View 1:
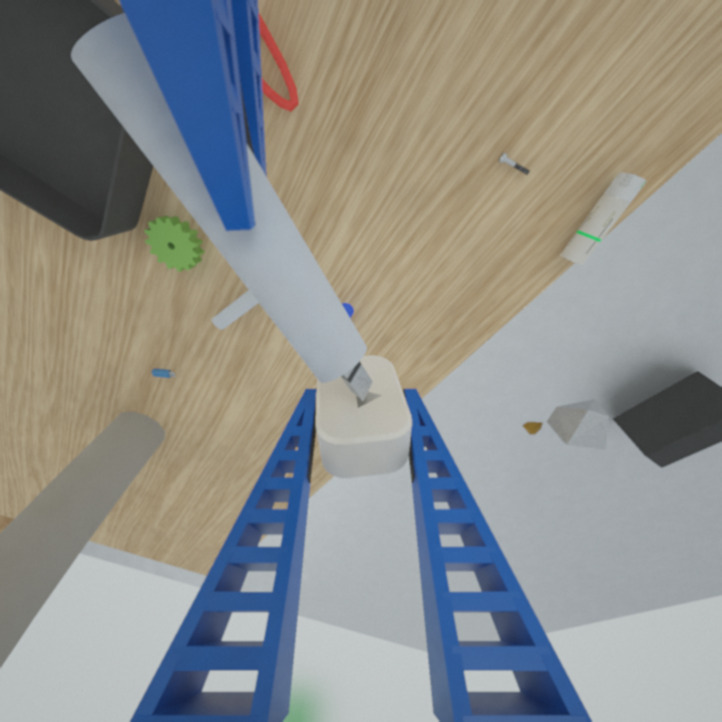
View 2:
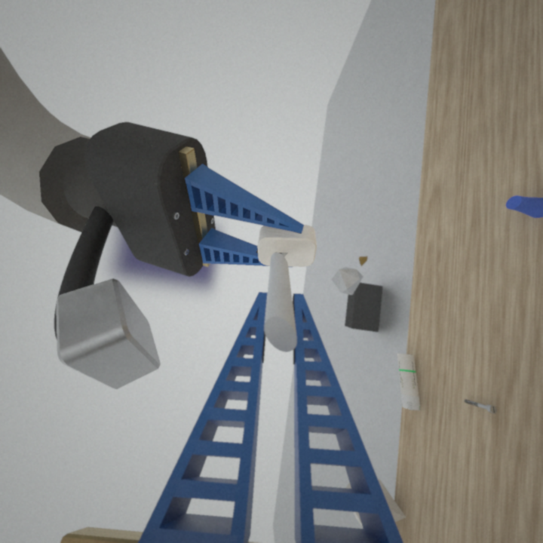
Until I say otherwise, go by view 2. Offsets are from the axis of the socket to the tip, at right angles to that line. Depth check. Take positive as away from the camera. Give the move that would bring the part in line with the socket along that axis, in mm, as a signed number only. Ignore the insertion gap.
+0.9

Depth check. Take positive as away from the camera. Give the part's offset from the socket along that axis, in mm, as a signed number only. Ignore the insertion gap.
-0.9

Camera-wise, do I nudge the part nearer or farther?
farther

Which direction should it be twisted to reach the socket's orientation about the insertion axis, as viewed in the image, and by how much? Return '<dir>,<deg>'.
clockwise,26

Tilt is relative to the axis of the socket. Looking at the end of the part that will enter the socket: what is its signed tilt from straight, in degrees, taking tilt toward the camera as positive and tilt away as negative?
-25°

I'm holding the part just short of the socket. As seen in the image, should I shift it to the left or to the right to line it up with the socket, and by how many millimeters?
To the right, 1.4 mm

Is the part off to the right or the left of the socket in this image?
The left

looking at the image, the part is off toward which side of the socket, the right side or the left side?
the left side
